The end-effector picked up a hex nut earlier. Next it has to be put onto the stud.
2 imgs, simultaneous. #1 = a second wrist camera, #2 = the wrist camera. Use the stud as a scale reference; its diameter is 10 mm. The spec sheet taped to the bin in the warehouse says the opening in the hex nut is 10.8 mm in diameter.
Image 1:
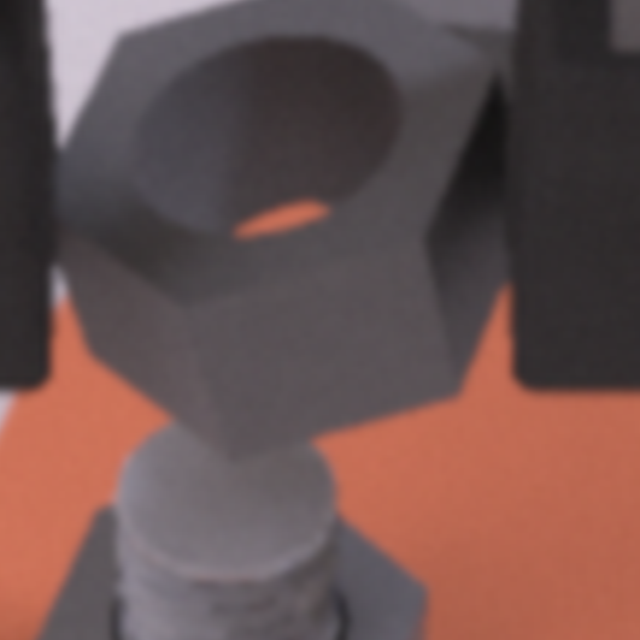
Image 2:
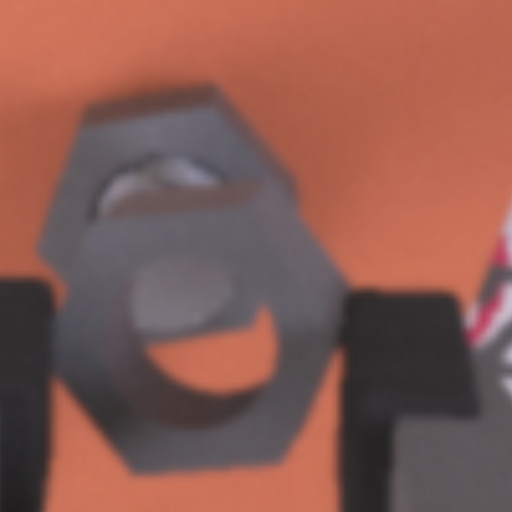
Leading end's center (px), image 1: [309, 297]
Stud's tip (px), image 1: [226, 488]
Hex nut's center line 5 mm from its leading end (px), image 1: [283, 202]
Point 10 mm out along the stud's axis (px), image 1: [222, 314]
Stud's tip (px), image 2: [164, 261]
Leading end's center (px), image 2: [216, 308]
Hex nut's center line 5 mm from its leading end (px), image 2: [199, 329]
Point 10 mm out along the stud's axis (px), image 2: [160, 302]
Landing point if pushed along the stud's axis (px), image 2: [217, 263]
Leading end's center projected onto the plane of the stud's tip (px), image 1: [308, 488]

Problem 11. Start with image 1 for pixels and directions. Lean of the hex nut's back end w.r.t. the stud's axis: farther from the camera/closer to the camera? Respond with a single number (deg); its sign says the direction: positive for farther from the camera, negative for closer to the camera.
+1

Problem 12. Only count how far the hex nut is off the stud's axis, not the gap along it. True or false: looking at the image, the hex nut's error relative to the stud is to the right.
True

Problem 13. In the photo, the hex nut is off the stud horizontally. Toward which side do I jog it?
The left side

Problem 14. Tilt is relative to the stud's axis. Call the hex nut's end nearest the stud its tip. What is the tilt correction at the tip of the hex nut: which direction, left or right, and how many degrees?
Left, 12°
